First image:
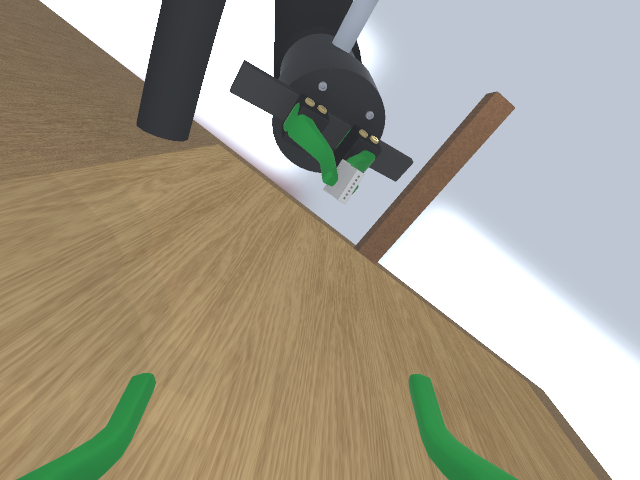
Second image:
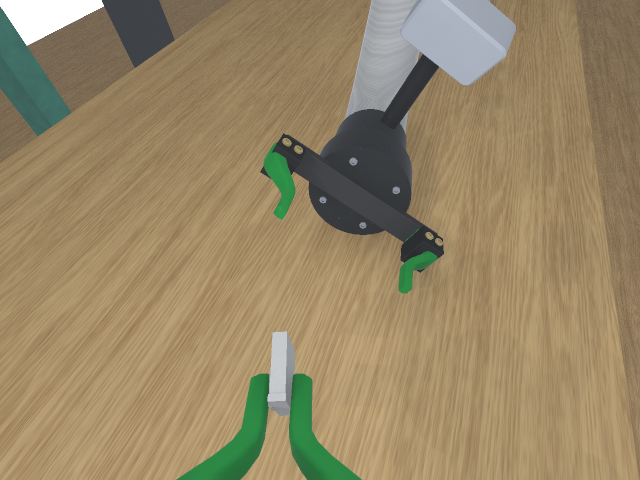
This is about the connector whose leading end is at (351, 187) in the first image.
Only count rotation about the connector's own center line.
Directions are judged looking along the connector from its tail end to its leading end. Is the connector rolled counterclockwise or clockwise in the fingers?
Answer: counterclockwise

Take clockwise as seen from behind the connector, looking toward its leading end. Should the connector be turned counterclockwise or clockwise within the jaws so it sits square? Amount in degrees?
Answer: 5 degrees clockwise
